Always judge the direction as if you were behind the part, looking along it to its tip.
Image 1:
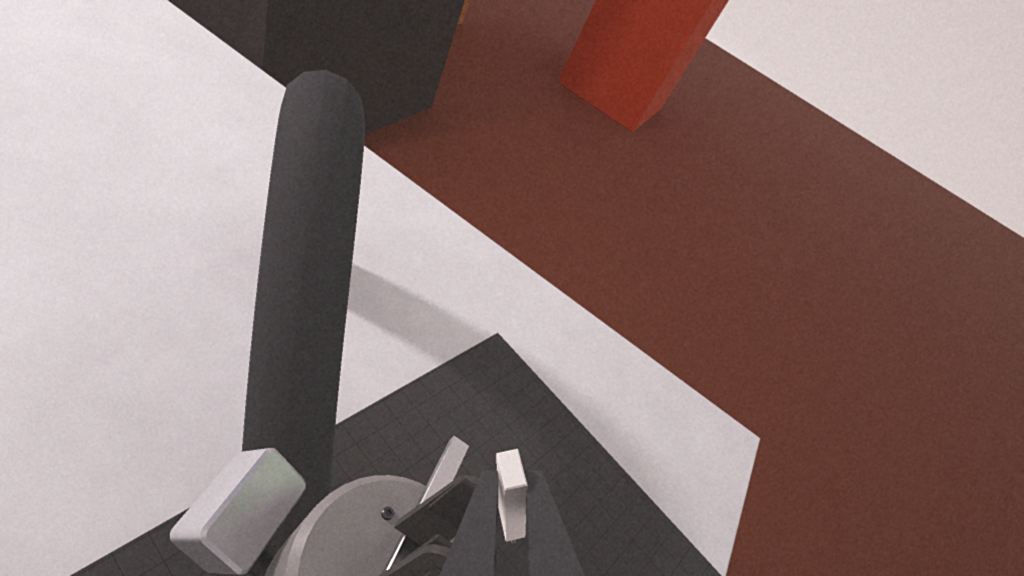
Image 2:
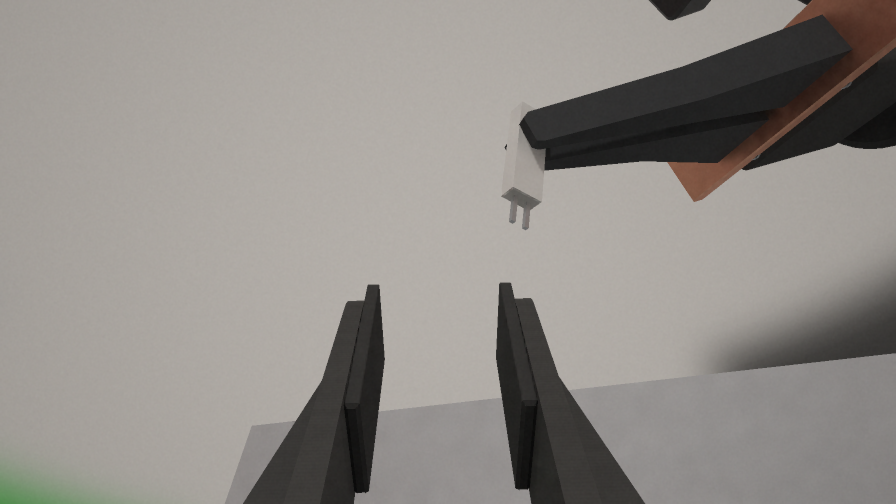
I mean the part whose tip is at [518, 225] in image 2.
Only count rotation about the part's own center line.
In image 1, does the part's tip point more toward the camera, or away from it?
away

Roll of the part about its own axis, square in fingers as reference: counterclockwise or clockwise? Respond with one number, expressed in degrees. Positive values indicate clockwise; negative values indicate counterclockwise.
-13.1
